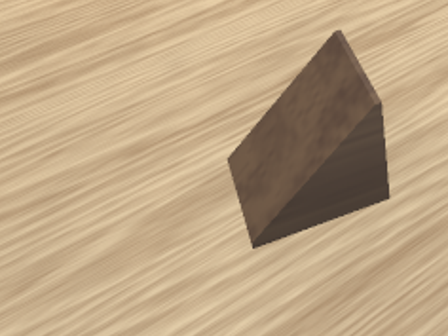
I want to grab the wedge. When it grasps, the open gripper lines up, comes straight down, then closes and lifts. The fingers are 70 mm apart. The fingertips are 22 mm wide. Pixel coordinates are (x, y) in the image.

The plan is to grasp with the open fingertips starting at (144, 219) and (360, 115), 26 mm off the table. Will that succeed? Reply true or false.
false
